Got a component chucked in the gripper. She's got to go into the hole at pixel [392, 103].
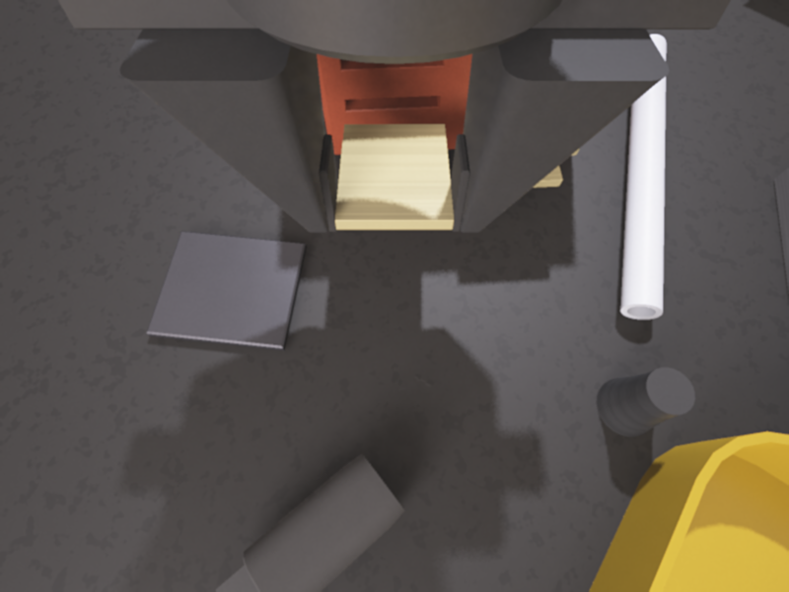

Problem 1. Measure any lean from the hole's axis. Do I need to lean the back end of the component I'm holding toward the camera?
No.

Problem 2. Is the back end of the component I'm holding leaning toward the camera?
Yes.

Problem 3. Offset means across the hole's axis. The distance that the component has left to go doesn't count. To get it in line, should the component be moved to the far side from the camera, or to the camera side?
To the far side from the camera, 7.8 mm.

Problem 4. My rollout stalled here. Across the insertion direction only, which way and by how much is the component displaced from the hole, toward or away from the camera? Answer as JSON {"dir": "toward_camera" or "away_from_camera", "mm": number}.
{"dir": "toward_camera", "mm": 7.8}

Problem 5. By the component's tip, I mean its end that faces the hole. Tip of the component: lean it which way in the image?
Left

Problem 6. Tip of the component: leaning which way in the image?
Right
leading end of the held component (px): (394, 128)
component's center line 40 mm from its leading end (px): (394, 222)
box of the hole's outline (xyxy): [345, 96, 439, 111]
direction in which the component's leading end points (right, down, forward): [0.00, -0.84, 0.55]
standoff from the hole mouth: 18.8 mm
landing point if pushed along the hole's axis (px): (391, 85)
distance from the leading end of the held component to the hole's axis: 7.8 mm
